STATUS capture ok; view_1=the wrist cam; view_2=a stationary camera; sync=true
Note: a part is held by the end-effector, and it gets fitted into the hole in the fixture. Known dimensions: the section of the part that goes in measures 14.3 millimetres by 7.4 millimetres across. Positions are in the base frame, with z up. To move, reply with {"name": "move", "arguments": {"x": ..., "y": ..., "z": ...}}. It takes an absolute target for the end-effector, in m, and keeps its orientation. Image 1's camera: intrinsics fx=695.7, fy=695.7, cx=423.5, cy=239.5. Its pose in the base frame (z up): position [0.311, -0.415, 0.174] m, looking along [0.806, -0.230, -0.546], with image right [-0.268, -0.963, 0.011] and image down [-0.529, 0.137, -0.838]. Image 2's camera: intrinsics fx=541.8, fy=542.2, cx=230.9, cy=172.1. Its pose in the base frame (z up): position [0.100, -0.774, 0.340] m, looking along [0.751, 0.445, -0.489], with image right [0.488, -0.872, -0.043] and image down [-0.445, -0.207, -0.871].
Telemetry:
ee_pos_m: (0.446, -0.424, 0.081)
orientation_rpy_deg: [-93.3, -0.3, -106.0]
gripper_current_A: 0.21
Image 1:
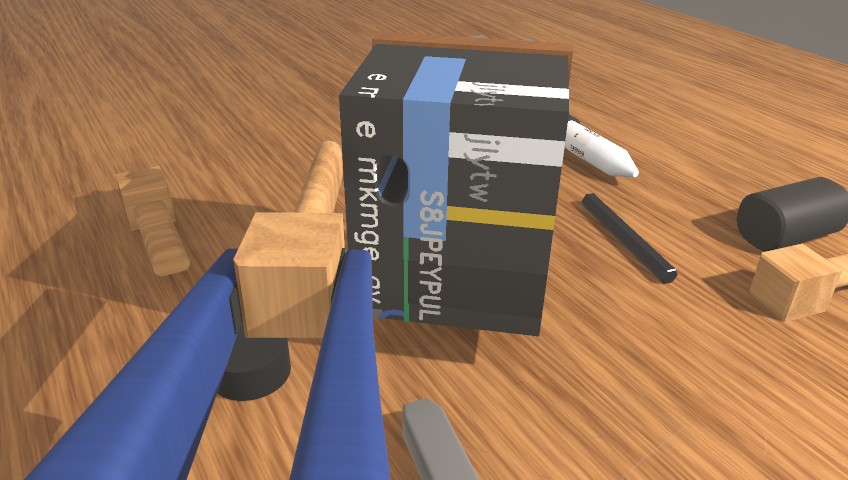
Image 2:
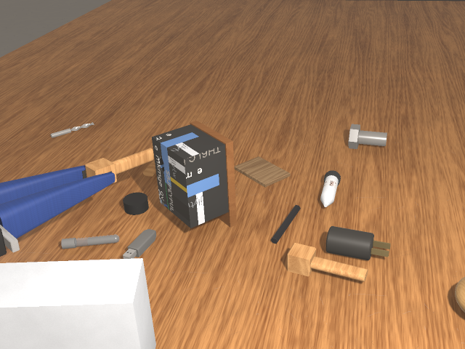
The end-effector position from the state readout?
(0.446, -0.424, 0.081)
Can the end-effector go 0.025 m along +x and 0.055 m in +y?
{"name": "move", "arguments": {"x": 0.471, "y": -0.369, "z": 0.081}}
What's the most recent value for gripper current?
0.21 A
